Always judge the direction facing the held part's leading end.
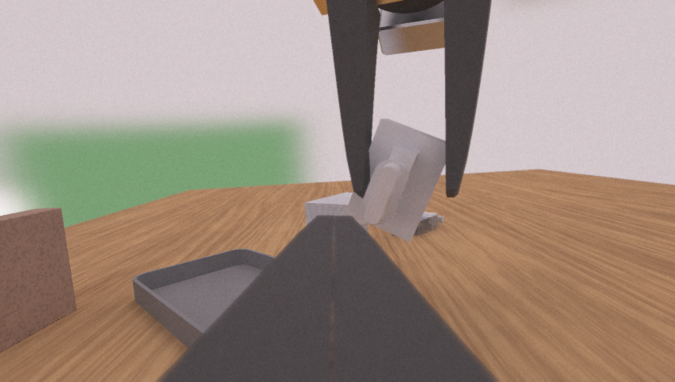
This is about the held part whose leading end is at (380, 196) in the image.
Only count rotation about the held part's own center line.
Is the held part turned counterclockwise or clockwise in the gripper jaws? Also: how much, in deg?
clockwise, 25°

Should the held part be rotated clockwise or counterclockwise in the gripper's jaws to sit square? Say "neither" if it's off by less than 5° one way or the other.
counterclockwise
